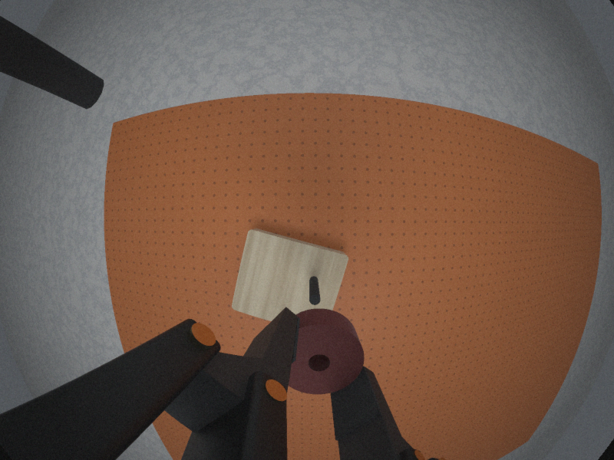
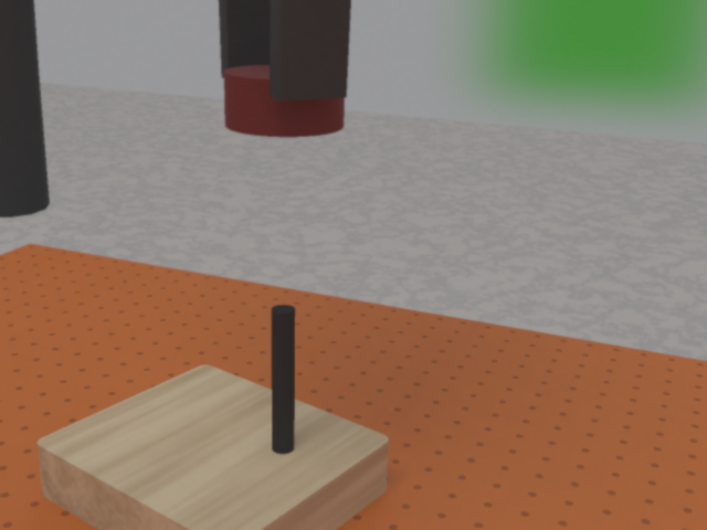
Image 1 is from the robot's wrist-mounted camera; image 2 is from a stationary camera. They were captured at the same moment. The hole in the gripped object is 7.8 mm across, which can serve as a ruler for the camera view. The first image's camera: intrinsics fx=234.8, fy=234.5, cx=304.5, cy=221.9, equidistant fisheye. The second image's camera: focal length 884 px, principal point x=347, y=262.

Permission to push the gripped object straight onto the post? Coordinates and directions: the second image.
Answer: Yes. It's lined up and straight, so guide it straight on.
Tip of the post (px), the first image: x=314, y=299
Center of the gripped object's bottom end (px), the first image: x=318, y=343
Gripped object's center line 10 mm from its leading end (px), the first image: x=318, y=356
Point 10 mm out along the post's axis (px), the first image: x=315, y=305
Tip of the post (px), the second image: x=283, y=308
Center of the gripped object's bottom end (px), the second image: x=284, y=126
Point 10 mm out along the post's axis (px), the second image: x=283, y=276
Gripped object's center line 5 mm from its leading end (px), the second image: x=284, y=107
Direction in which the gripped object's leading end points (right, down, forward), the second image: [-0.02, 0.95, 0.33]
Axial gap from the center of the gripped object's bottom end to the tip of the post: 53.5 mm
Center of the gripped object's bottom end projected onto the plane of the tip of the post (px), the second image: x=284, y=308
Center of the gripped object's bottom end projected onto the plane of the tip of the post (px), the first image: x=315, y=299
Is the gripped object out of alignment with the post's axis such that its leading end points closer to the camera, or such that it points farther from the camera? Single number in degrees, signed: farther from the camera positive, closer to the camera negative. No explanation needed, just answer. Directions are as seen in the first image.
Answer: 0
